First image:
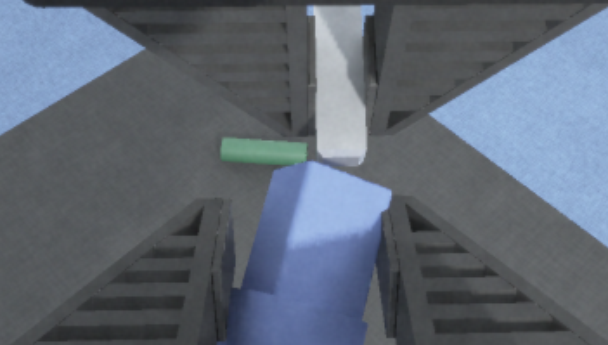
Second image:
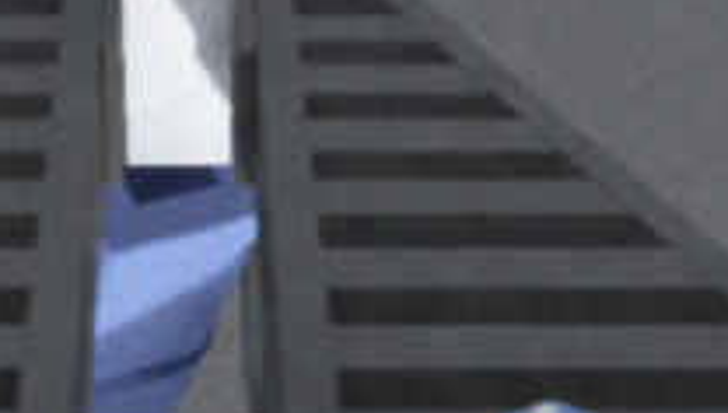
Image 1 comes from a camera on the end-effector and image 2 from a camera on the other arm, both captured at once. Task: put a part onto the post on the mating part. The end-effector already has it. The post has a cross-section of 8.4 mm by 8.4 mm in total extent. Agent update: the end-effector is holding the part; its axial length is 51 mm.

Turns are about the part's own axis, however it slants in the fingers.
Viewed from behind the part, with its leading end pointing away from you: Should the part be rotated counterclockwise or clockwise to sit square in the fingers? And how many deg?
26 degrees counterclockwise
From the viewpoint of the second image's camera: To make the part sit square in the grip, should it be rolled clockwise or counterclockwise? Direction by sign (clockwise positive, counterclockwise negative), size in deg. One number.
26
